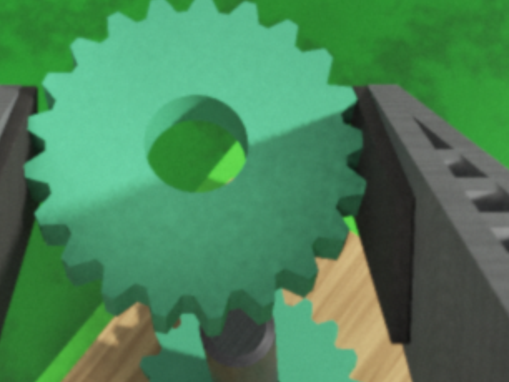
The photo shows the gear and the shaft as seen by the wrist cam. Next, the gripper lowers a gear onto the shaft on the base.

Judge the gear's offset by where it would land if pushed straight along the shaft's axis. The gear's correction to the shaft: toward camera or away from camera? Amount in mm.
Toward camera, 13 mm.

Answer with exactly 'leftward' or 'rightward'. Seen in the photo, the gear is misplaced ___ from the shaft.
leftward

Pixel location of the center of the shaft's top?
(236, 325)

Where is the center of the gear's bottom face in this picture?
(195, 166)

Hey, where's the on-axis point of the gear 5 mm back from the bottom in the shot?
(196, 150)

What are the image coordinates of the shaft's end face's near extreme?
(242, 355)

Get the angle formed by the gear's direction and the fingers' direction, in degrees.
46°

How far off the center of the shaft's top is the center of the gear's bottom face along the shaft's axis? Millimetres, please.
Unclear when looking along the axis: roughly 20 to 37 mm. A side view would help.

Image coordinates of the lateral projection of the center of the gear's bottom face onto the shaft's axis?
(226, 267)

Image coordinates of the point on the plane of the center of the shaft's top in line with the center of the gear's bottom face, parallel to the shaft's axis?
(209, 235)

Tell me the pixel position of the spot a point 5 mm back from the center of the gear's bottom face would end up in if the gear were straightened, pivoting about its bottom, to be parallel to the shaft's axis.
(192, 150)
